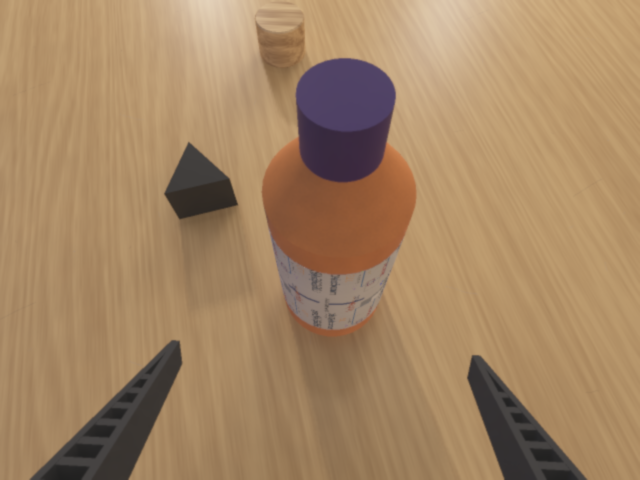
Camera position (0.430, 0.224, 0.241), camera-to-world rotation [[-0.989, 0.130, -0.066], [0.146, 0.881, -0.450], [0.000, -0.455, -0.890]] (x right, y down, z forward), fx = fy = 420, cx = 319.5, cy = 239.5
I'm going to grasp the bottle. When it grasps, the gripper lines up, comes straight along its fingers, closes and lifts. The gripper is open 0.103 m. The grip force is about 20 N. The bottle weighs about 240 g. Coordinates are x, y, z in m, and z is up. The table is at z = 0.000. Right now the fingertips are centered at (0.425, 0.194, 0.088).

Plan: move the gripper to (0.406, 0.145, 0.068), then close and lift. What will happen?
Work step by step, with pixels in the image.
Open fingertips: (235, 247) and (462, 257)
Their height above the table: 0.068 m
Way in: clear.
The fingers overlap it by 0.032 m from their tips.
Width at the pads: 0.057 m
Once gripped, the pads press on it about 10° from head-on.
Weight: about 240 g
Center of mass: (335, 240)
The pads can hold that.
Answer: It's held firmly, and lifts cleanly.

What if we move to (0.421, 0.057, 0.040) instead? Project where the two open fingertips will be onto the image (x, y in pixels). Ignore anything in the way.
(210, 143) and (380, 150)

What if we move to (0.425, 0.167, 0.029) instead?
(215, 323) and (416, 333)

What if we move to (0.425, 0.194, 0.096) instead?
(174, 346) and (477, 361)

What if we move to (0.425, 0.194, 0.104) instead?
(166, 341) and (485, 357)

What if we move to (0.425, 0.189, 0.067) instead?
(196, 349) and (449, 362)

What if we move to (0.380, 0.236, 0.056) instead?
(319, 462) and (587, 477)

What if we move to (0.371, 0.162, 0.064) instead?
(316, 275) and (545, 285)

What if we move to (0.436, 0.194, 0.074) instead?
(162, 364) and (429, 377)
